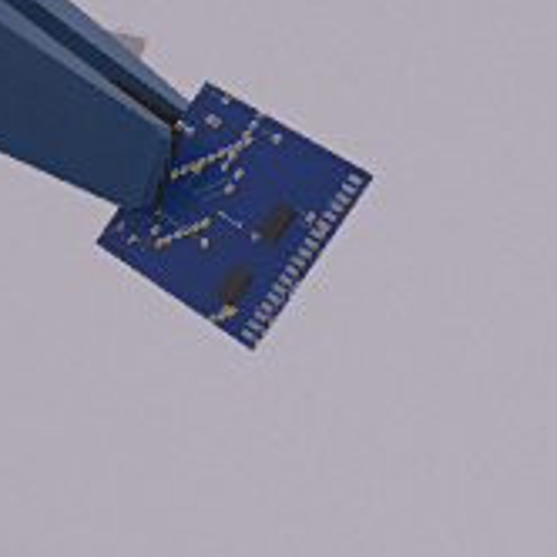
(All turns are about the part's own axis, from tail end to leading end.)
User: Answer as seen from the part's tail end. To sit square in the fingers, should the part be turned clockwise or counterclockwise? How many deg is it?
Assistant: Clockwise, 21.5°

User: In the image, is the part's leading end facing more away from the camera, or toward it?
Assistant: Toward
